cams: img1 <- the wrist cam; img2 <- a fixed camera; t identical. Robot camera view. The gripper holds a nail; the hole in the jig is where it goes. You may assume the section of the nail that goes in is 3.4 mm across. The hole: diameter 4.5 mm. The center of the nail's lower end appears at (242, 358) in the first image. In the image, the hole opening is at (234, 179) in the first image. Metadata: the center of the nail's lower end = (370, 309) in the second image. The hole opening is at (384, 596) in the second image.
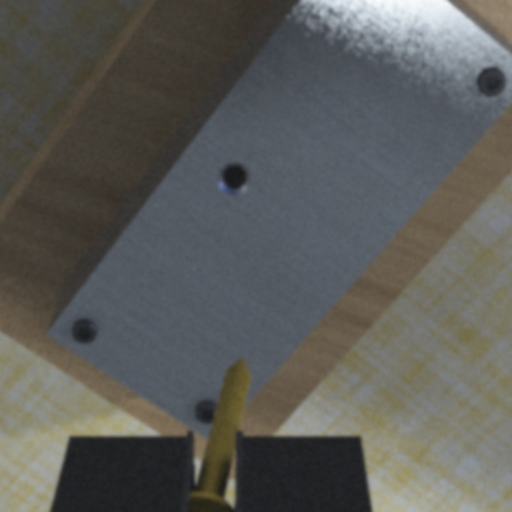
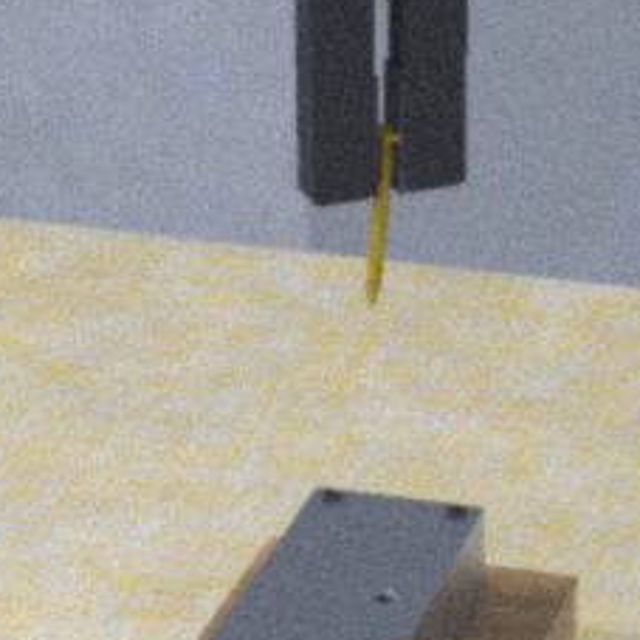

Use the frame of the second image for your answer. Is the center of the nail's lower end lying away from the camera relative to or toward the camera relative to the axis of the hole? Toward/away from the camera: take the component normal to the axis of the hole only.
away

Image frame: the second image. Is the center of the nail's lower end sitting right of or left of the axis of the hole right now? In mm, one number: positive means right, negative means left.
-2.5

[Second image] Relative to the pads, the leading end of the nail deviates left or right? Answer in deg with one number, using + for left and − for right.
6

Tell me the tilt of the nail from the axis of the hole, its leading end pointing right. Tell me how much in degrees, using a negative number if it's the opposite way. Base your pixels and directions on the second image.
-6

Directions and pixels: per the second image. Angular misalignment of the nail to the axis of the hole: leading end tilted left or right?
left

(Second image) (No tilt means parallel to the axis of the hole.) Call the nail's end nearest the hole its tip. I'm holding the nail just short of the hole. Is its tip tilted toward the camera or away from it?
Toward the camera.

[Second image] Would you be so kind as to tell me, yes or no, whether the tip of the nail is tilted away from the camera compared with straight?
No
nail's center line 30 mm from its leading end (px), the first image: (212, 481)
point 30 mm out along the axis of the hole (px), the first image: (231, 241)
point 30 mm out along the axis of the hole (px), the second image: (383, 472)
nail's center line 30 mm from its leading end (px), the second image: (384, 171)
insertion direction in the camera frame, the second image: [0.07, 0.89, 0.45]
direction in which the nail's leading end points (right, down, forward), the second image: [-0.03, 0.90, 0.44]
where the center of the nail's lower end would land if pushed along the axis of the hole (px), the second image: (372, 594)
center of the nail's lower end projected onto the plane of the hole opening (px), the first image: (245, 188)
